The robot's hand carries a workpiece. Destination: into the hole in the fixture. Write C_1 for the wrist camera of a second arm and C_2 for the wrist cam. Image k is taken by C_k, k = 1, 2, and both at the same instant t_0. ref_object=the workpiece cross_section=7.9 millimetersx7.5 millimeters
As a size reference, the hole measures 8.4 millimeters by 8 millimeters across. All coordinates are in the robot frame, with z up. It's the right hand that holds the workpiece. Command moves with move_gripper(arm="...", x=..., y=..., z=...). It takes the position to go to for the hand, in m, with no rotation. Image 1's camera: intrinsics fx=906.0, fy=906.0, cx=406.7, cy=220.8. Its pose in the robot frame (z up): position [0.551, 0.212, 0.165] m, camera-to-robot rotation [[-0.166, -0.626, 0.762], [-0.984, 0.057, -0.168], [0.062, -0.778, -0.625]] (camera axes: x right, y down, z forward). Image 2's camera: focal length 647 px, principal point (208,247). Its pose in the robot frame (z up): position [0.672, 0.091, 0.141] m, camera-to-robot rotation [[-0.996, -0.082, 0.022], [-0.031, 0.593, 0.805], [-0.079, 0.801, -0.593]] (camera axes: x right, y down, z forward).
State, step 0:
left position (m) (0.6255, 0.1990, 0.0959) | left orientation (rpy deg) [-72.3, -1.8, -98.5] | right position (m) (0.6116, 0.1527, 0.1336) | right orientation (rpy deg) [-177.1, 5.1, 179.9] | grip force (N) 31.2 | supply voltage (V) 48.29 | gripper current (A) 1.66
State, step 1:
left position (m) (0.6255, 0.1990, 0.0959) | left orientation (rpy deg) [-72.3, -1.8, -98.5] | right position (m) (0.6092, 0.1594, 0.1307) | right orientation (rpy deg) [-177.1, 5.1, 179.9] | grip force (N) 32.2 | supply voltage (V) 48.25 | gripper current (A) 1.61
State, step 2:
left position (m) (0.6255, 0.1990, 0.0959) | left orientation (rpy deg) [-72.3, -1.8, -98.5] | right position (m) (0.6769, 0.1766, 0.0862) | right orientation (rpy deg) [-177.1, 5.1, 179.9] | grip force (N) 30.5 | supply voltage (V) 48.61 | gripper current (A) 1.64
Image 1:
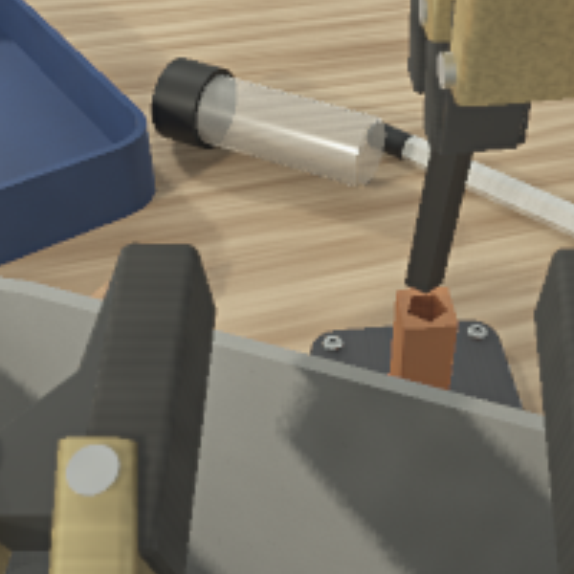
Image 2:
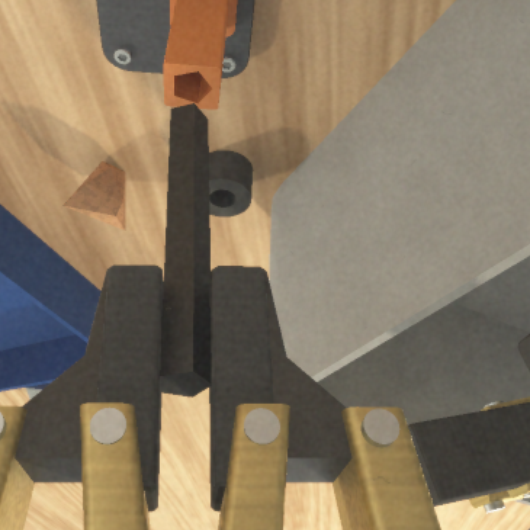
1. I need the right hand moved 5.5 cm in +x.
move_gripper(arm="right", x=0.7319, y=0.1766, z=0.0862)
